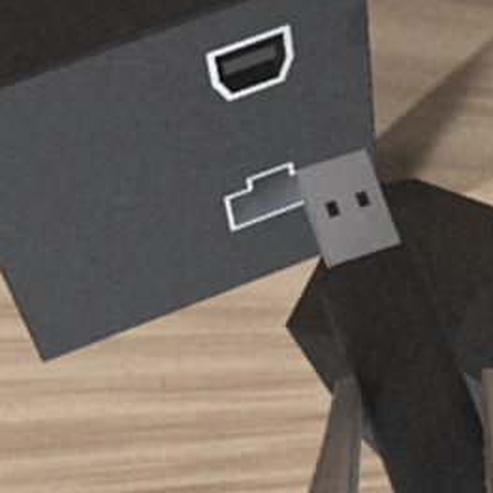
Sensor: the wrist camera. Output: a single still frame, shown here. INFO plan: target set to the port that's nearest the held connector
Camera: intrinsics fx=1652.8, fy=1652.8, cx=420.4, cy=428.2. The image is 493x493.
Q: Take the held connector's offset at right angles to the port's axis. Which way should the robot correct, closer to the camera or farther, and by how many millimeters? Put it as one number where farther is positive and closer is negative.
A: -1.6 mm
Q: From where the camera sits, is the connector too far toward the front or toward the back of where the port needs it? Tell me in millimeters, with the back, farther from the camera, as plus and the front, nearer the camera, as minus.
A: +1.6 mm
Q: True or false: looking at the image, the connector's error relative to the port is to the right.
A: True
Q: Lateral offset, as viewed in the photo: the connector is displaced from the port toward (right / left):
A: Right
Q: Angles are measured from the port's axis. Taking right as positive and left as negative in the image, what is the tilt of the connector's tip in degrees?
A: 6°
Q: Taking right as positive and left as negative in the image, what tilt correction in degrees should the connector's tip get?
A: -6°
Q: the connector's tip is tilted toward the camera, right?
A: yes
